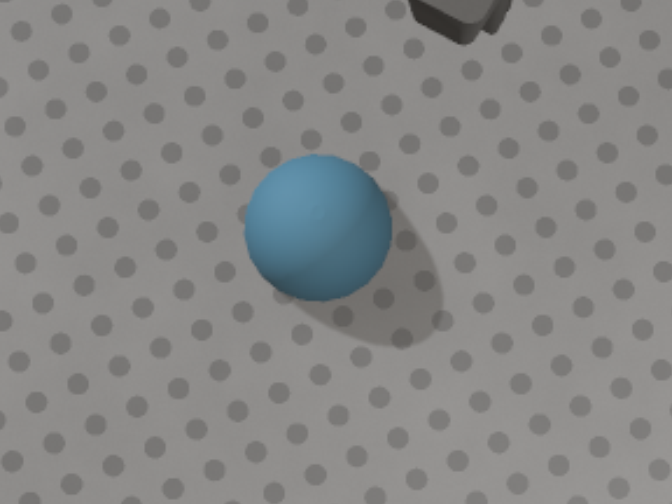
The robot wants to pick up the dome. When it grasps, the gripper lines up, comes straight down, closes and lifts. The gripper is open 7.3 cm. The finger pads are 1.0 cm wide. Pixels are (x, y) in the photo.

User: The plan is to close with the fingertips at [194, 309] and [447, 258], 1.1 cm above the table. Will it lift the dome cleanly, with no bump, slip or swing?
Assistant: No
